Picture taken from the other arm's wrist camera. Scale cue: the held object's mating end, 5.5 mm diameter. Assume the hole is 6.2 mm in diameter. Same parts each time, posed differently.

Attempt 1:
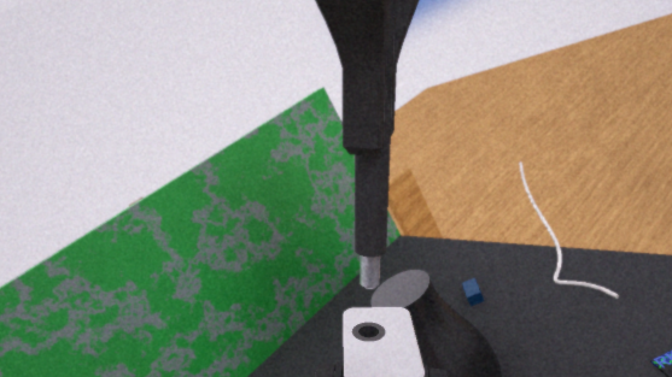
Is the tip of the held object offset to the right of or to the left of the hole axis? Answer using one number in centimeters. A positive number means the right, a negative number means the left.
0.00
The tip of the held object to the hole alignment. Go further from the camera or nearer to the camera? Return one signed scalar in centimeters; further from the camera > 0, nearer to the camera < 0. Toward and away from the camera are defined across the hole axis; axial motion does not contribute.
0.00
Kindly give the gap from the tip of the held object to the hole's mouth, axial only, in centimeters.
1.57 cm

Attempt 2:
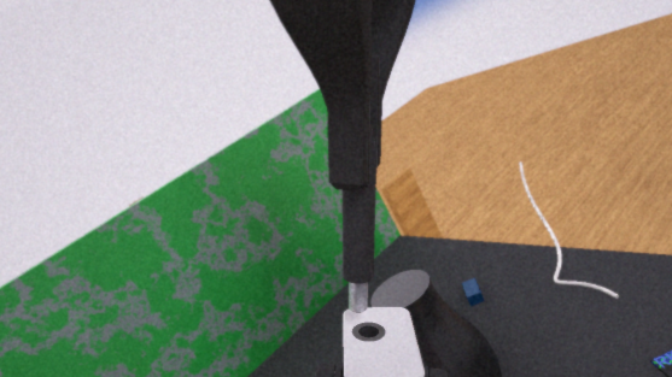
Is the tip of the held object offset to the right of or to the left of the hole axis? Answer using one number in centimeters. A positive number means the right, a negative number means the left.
-0.33
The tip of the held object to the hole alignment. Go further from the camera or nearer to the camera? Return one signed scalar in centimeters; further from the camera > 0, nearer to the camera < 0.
-0.07
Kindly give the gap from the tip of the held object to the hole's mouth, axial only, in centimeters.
0.73 cm

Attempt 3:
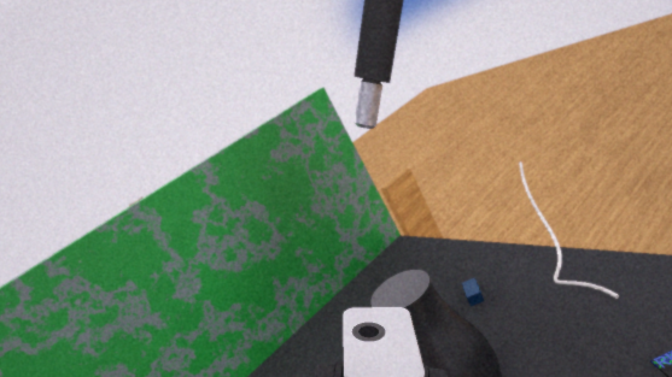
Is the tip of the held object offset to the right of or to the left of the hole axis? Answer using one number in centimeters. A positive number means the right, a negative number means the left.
-0.20
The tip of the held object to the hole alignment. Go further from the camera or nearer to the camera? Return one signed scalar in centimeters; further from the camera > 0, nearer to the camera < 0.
-0.17
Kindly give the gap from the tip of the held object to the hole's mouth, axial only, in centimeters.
5.88 cm

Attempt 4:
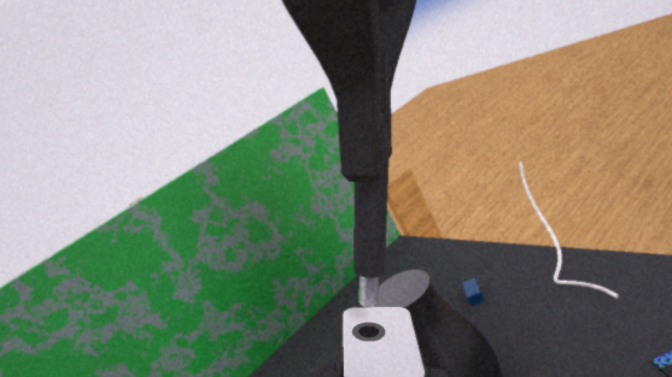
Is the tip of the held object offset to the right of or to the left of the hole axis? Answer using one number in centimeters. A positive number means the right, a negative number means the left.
-0.02
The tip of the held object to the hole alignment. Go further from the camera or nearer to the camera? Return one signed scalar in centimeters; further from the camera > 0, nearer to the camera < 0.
0.00
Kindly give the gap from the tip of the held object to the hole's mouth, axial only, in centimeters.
0.95 cm

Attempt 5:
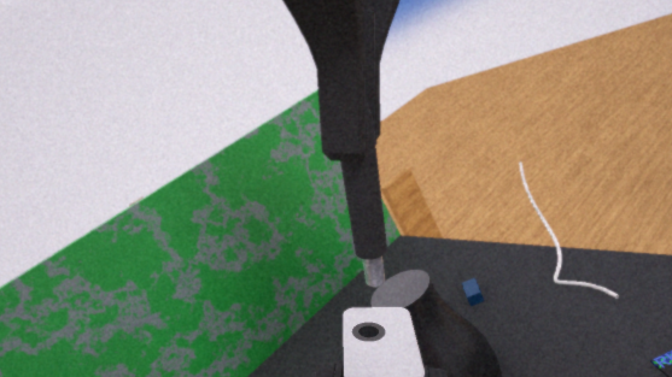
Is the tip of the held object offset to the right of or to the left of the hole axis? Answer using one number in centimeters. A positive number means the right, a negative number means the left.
0.17
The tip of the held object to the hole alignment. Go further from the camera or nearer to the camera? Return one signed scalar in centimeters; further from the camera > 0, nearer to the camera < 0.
0.03
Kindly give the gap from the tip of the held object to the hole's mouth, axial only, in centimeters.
1.68 cm
